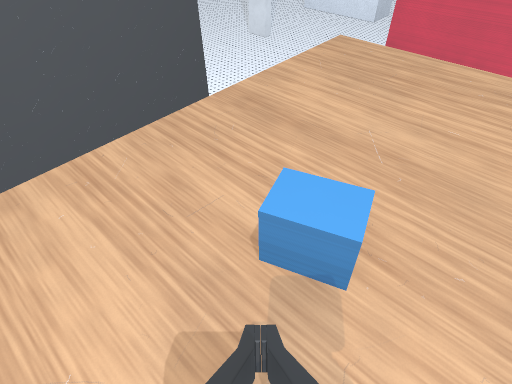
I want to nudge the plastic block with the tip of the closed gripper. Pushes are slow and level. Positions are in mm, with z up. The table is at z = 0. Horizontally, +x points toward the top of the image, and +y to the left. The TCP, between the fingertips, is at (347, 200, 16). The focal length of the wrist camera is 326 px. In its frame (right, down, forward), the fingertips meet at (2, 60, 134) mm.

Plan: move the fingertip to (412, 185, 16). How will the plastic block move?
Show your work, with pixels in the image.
The push goes from (260, 338) to (285, 220).
In the image, it goes mostly up.
The center of mass is at (314, 227). Projected to the push's height, it's at (313, 232).
The push's line passes left of the center of mass.
Pushing up, left of the center of mass, turns it clockwise.
Answer: It slides, and turns clockwise by about 40° (seen from above).
